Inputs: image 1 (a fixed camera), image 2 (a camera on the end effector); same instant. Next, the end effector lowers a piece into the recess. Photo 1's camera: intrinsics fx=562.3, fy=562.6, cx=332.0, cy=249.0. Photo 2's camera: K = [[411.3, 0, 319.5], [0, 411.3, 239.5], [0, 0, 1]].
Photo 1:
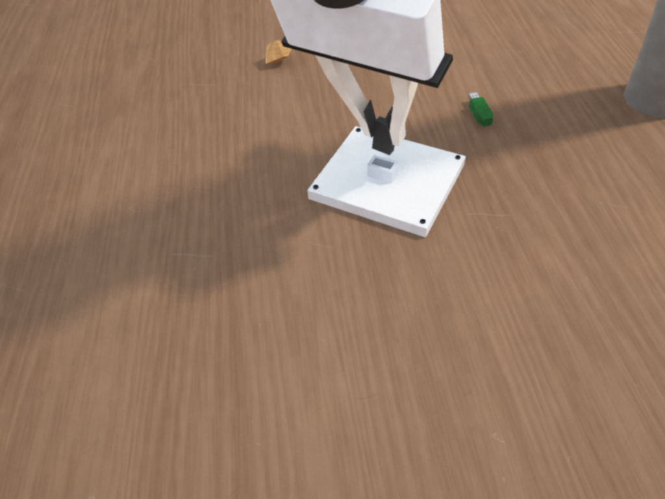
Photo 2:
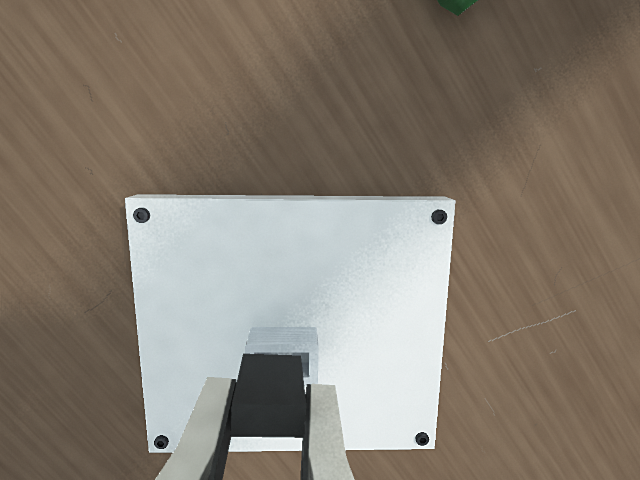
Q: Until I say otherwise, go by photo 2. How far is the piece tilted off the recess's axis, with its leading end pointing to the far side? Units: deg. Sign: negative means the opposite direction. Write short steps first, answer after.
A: If it were straight, the piece would be seen about 30° from end-on
It's seen about 25° from end-on
Its tail end leans 30 - 25 = 5° to the near side, so its leading end points to the far side
=> 5
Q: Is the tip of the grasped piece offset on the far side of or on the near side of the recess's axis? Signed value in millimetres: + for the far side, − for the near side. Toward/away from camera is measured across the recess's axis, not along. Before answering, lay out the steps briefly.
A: Photo 2: leading end at (271, 367), recess at (281, 365)
Photo 1: leading end at (382, 149), recess at (382, 163)
Let g be the gap along the axis, d the offset away from photo 2's camera, and s the offset to the right in photo 2
s ≈ -3.2 mm
In photo 2 it looks 1.0 mm out along the axis: 0.5 g + 0.87 d + 0.02 s = 1.0
In photo 1 it looks 11.7 mm out along the axis: 0.75 g - 0.57 d - 0.33 s = 11.7
Solving: g = 10.5 mm, d = -4.8 mm
=> -4.8
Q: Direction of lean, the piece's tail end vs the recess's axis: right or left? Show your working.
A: Leading end at (271, 367)
20 mm back along its center line: (269, 402)
If it were straight, that would be at (264, 408)
The difference has a component of 3.8 px right
At about 3.94 px/mm, that's 3.8 / 3.94 = 1.0 mm
Its tail end leans asin(1.0 / 20) = 3° that way, so its leading end points left
=> Right
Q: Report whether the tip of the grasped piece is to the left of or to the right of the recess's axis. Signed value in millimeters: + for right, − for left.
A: -3.2
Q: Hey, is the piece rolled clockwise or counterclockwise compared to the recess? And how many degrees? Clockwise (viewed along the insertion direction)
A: Clockwise, 4°
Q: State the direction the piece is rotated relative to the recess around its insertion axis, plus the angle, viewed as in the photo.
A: clockwise, 4°
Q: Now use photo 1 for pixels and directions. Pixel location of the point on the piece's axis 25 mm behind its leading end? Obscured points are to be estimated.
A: (386, 125)
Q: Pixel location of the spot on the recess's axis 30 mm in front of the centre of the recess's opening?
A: (383, 135)
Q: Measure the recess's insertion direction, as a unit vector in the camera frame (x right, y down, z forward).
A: [0.05, 0.65, 0.76]
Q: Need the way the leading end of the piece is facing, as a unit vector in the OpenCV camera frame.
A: [-0.04, 0.68, 0.73]
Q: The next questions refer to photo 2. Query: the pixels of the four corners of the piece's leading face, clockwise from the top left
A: (243, 353), (300, 355), (298, 381), (241, 379)
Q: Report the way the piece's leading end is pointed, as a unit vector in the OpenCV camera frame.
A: [-0.09, -0.14, 0.99]
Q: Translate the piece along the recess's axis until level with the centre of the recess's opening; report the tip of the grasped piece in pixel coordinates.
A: (274, 350)
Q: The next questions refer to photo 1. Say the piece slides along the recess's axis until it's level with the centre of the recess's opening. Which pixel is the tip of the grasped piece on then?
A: (382, 158)
